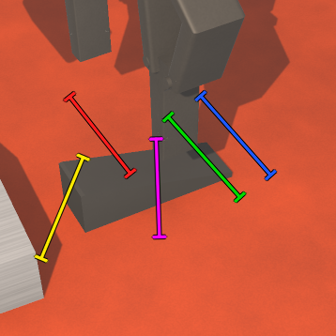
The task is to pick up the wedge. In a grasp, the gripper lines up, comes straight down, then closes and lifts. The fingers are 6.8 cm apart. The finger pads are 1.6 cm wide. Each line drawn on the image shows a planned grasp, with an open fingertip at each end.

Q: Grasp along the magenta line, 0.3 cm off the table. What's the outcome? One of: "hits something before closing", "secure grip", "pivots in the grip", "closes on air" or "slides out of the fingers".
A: secure grip
